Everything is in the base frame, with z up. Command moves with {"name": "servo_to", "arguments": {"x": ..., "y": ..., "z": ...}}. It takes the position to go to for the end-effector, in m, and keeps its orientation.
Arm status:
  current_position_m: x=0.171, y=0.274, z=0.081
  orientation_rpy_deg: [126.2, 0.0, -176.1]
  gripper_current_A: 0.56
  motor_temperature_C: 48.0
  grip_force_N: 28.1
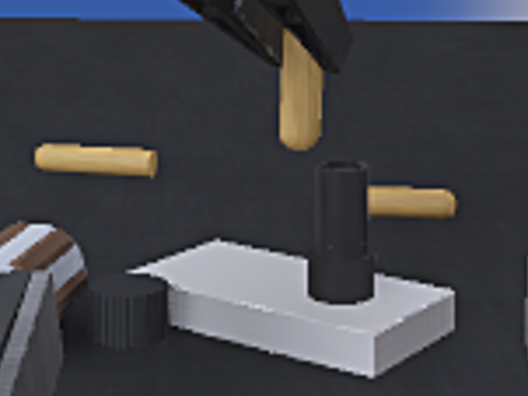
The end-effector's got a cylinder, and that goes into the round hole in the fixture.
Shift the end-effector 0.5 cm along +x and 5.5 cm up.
{"name": "servo_to", "arguments": {"x": 0.176, "y": 0.274, "z": 0.136}}
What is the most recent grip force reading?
28.1 N
